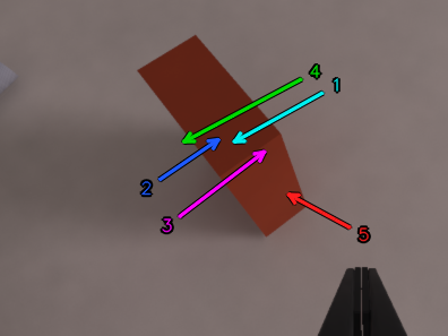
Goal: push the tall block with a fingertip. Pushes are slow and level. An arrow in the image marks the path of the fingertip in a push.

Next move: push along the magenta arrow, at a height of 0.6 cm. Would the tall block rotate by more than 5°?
Yes
